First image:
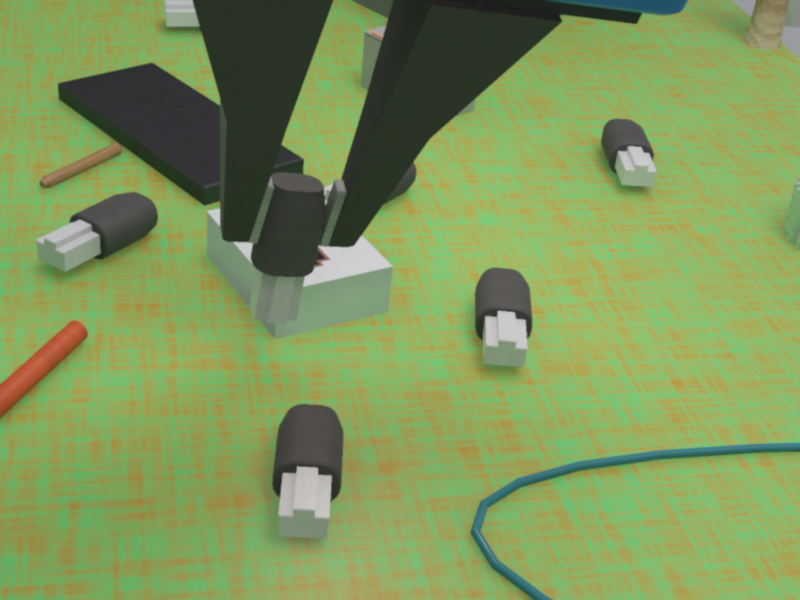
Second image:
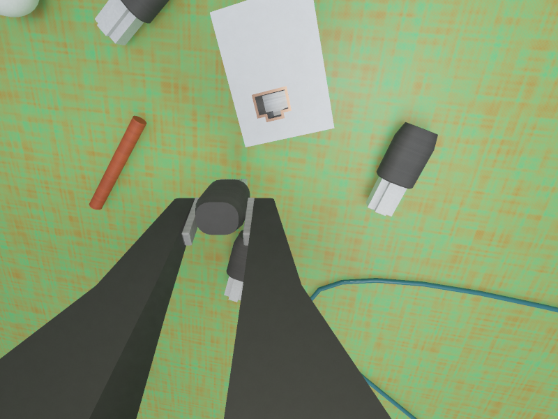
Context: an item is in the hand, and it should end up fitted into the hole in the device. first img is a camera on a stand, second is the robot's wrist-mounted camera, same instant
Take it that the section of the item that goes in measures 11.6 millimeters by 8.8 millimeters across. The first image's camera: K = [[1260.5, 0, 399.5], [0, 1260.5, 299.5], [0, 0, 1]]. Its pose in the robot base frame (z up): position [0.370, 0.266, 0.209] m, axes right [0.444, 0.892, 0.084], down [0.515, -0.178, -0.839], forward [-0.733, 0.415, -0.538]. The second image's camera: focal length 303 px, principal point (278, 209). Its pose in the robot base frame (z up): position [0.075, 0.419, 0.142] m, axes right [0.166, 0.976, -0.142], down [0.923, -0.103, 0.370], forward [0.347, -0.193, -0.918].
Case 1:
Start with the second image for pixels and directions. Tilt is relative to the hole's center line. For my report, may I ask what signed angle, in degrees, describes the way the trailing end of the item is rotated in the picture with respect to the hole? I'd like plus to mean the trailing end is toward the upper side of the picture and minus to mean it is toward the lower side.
+2°
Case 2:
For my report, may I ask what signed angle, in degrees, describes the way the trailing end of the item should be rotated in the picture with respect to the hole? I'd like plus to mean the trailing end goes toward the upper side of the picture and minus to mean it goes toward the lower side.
-2°
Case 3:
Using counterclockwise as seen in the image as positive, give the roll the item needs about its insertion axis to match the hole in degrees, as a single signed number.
13
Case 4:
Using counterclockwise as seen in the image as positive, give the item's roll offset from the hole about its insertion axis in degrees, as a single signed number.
-13
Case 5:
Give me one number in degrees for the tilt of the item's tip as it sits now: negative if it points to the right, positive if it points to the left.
+8°
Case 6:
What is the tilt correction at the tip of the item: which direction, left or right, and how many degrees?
Right, 8°
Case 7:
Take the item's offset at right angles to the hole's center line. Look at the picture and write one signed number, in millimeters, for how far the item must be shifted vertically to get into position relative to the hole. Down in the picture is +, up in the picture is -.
-34 mm
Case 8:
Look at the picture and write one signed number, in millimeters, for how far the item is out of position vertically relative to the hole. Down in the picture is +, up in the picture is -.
+34 mm
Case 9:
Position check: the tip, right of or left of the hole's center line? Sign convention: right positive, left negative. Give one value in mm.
-16
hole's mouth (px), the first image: (301, 256)
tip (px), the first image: (272, 314)
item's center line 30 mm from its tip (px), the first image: (291, 214)
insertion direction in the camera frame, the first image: [-0.08, 0.84, 0.54]
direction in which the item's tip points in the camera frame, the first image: [-0.21, 0.86, 0.46]
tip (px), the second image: (234, 185)
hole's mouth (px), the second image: (271, 102)
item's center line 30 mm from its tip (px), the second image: (222, 209)
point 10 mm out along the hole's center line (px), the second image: (267, 104)
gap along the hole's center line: 4 mm
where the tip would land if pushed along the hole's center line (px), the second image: (236, 183)
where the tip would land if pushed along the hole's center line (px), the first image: (272, 325)
